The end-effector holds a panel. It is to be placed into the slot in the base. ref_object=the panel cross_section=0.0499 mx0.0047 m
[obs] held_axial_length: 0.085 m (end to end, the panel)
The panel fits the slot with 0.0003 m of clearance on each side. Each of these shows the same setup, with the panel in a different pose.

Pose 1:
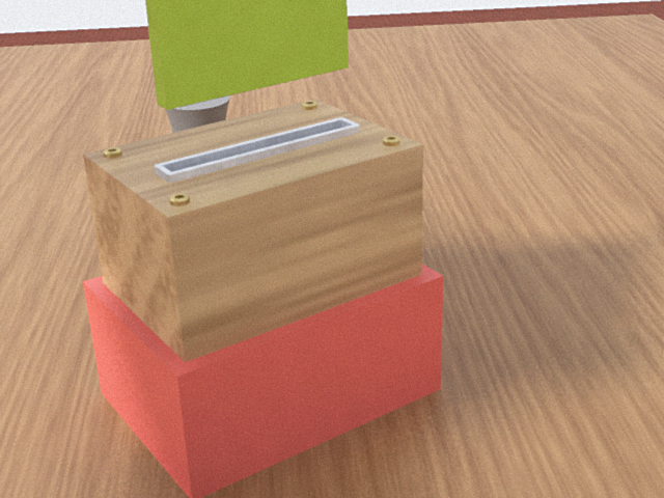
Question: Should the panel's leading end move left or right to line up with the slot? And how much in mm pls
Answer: 0.0 mm
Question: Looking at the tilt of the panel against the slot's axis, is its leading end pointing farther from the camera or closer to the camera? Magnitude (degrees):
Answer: 0°
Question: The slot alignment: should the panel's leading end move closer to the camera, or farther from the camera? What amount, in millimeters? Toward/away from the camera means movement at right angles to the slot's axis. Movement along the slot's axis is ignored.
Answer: 0.0 mm
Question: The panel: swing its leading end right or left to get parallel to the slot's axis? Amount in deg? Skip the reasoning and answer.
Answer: 0°
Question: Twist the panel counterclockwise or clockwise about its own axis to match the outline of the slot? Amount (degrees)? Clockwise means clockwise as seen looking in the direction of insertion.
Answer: clockwise, 1°
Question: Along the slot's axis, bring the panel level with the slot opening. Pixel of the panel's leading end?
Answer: (261, 144)

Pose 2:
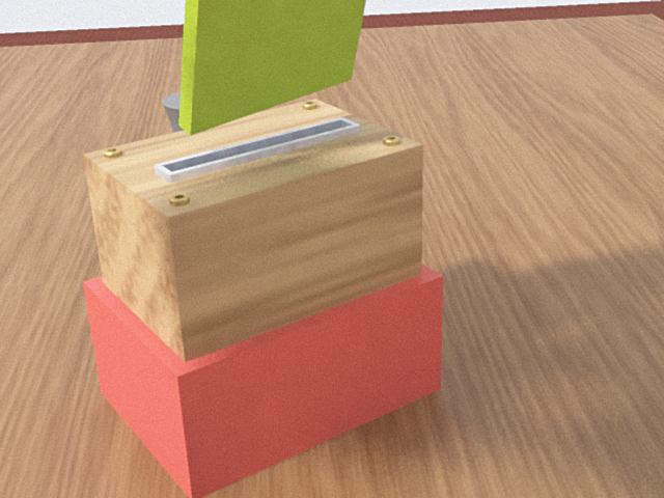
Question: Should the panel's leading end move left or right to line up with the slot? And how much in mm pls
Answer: left, 2.6 mm
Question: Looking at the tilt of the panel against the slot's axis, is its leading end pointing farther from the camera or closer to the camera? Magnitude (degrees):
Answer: farther, 17°
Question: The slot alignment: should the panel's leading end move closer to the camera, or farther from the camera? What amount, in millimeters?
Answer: closer, 7.7 mm
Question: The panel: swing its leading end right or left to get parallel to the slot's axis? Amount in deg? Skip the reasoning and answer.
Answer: right, 9°
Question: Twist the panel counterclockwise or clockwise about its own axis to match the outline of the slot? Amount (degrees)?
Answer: clockwise, 7°
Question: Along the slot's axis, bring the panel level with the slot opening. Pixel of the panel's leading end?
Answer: (271, 132)

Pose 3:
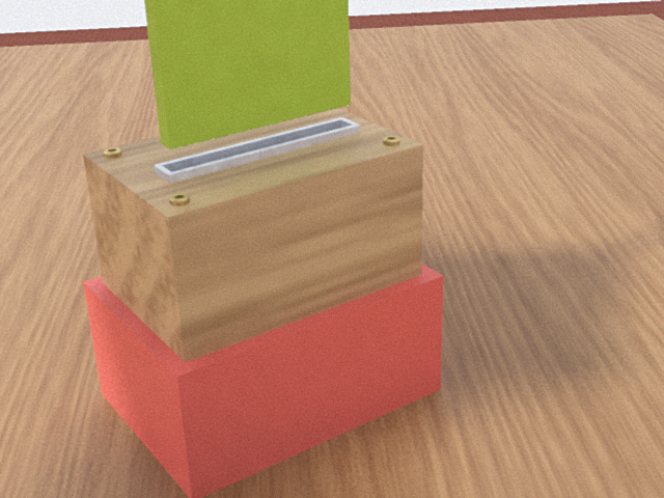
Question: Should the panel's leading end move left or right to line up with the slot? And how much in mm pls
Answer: 0.0 mm
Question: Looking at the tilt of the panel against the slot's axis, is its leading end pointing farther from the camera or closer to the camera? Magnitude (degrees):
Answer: 0°
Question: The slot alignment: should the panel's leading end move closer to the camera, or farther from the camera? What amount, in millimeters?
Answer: 0.0 mm
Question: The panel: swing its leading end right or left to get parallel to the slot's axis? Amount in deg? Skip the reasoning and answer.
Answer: 0°
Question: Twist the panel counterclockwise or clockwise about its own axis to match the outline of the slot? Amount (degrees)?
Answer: 0°
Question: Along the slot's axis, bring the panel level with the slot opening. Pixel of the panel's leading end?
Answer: (261, 144)

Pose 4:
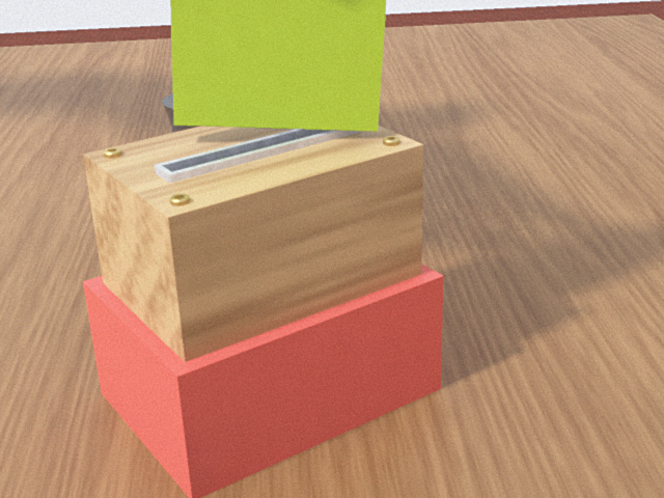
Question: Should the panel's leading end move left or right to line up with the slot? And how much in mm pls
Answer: left, 3.9 mm
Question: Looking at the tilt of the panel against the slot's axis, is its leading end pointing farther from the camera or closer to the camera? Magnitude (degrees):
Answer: 0°
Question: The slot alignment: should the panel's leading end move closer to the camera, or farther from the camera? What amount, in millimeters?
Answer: closer, 7.1 mm
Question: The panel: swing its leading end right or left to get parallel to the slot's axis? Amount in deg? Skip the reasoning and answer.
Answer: right, 4°
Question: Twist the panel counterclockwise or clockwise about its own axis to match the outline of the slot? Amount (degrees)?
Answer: counterclockwise, 33°
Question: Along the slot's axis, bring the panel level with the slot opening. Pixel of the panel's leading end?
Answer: (277, 133)

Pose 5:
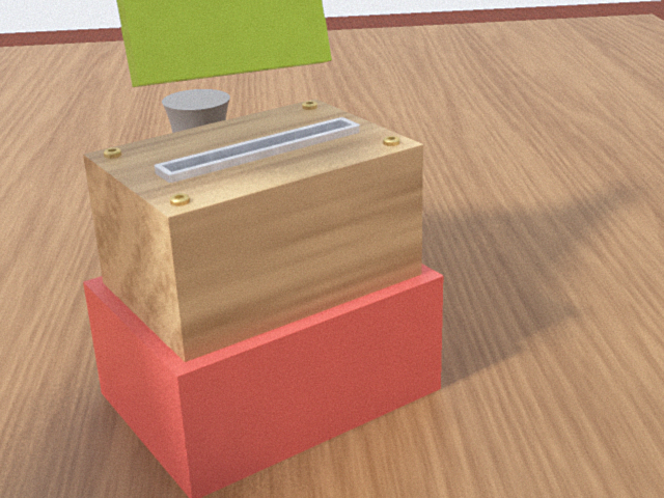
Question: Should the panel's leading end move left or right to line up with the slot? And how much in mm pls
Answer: right, 4.7 mm
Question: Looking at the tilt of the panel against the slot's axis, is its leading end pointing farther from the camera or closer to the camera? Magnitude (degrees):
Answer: closer, 20°
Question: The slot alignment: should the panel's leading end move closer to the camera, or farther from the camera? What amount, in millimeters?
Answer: closer, 2.5 mm
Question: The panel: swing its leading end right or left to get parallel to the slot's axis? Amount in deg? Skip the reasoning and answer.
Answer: left, 6°
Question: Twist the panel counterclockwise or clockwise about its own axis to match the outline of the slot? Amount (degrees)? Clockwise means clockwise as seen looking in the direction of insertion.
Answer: counterclockwise, 3°
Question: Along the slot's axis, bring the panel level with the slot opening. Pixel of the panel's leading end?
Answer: (241, 141)
